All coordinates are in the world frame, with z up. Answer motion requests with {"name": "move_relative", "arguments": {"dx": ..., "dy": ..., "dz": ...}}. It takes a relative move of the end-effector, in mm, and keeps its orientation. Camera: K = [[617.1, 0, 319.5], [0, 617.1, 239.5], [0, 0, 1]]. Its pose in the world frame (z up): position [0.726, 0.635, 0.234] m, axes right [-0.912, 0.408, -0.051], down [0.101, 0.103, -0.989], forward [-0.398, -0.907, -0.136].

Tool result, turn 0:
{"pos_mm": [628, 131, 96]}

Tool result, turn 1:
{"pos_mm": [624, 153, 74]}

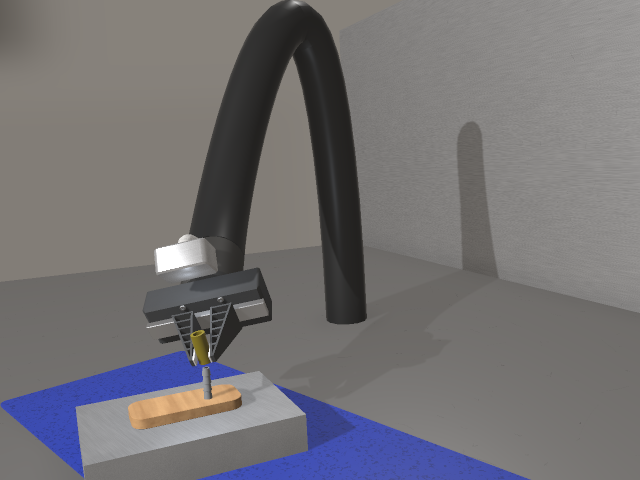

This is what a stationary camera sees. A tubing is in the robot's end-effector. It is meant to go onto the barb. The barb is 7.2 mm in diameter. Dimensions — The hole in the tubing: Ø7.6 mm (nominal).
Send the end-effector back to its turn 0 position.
{"name": "move_relative", "arguments": {"dx": 4, "dy": -22, "dz": 22}}
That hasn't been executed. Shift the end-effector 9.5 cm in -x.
{"name": "move_relative", "arguments": {"dx": -95, "dy": 0, "dz": 0}}
